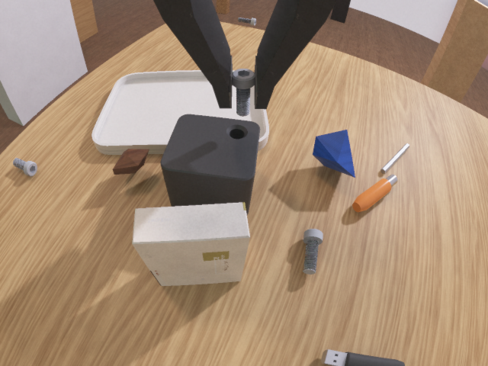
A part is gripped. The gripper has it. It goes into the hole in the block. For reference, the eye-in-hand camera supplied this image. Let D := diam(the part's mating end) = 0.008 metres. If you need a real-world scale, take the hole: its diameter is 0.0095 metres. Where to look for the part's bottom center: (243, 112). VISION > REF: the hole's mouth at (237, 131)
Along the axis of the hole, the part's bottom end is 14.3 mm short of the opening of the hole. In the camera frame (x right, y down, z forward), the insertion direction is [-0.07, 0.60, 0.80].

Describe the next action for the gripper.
Swing the part's top 3° to the right, pivoting on its bottom. Move the part 2.6 mm to the left and 1.6 mm toward the viewer. Then push it straight in.

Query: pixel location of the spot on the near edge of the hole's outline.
(236, 136)

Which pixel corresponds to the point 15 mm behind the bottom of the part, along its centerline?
(243, 91)

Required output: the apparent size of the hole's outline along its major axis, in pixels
15 px

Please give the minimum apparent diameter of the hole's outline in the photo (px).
10 px

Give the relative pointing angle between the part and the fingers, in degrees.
22°

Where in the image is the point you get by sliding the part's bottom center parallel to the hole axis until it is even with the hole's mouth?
(241, 130)

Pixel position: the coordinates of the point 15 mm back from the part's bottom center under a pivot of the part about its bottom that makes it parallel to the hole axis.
(244, 91)
